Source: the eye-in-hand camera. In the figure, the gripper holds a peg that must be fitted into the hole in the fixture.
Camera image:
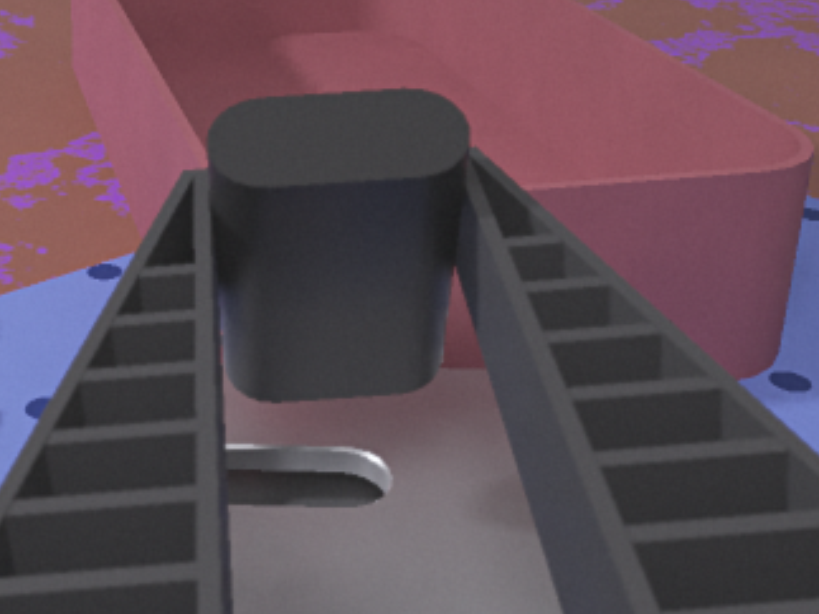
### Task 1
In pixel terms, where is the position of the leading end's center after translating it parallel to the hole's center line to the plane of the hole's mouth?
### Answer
(325, 506)
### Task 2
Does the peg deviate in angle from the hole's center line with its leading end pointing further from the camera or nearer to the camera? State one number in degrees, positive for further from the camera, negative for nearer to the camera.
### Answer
27
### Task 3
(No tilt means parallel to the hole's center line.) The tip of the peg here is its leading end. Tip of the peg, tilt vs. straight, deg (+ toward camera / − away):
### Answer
-27°
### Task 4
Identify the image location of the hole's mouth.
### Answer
(285, 474)
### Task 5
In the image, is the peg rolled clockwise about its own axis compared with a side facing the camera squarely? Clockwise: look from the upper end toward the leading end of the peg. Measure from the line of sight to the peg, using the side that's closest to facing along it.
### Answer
no
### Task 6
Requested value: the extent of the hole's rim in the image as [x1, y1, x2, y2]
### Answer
[182, 445, 388, 505]
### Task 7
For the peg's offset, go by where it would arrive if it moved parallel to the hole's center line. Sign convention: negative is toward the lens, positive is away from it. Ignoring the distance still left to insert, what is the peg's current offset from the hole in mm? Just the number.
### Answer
-8
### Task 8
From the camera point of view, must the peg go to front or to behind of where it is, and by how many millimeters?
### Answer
To behind, 8 mm
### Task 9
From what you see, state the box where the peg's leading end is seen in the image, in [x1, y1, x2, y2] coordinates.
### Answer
[224, 310, 442, 402]
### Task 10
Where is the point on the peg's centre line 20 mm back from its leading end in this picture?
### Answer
(335, 276)
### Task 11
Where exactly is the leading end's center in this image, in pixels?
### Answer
(333, 355)
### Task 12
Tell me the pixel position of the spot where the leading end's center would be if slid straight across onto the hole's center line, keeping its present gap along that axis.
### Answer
(291, 328)
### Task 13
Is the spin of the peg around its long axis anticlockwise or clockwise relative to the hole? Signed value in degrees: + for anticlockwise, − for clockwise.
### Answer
4
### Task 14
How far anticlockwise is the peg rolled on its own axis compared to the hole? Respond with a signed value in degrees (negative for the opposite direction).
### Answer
4
